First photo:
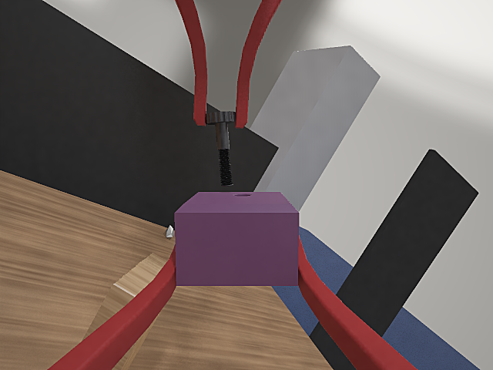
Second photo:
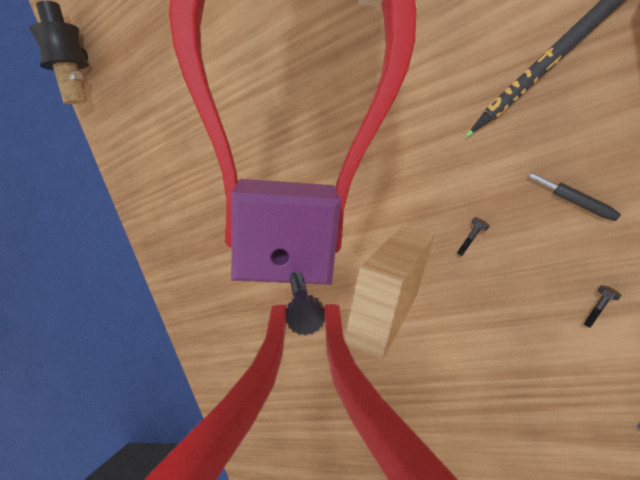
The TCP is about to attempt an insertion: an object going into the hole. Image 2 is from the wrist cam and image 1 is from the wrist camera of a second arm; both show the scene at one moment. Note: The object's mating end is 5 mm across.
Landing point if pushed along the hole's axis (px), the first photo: (227, 192)

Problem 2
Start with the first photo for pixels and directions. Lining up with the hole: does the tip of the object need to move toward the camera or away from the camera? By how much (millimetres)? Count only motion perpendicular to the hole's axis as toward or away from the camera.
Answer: Toward, 6.4 mm
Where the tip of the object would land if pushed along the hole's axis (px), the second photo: (296, 273)
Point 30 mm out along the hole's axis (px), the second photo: (278, 298)
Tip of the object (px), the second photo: (296, 277)

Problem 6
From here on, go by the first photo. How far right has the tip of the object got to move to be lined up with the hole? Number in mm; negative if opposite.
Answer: +5.9

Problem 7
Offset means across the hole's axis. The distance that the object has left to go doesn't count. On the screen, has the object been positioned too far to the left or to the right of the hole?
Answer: It has been positioned too far to the left.
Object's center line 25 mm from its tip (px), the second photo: (304, 312)
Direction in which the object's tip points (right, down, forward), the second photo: [-0.16, -0.34, 0.93]
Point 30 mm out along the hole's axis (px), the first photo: (242, 113)
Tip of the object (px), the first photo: (226, 185)
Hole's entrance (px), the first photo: (242, 194)

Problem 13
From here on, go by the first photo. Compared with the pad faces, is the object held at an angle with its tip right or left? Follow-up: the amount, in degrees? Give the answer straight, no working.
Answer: Right, 8 deg

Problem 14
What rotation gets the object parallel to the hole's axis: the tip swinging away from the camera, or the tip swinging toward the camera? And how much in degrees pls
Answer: Toward, 1 deg

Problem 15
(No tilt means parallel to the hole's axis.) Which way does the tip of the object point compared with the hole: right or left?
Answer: Right
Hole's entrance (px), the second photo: (280, 257)
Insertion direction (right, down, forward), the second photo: [-0.08, -0.35, 0.93]

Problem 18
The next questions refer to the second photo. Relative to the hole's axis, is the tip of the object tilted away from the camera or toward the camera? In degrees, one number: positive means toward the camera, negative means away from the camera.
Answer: 0

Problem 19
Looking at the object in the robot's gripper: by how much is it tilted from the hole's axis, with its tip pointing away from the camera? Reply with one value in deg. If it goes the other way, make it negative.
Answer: 0
